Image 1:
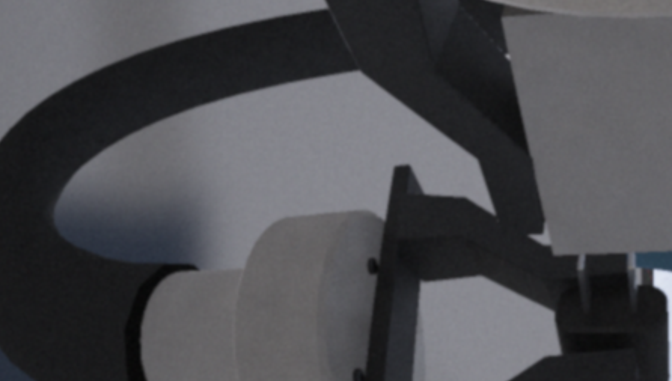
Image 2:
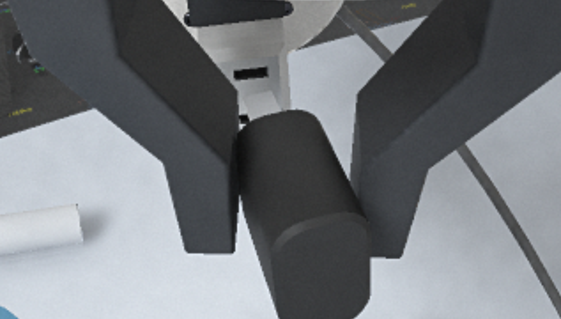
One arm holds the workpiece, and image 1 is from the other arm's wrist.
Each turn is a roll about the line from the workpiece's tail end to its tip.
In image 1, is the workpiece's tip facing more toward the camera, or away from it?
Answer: toward
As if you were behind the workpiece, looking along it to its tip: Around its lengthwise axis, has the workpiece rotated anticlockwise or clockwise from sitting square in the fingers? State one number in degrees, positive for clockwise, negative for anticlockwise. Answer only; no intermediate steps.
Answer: -5.0
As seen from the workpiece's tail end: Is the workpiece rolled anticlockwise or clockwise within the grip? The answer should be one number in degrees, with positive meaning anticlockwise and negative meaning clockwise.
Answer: 5.0
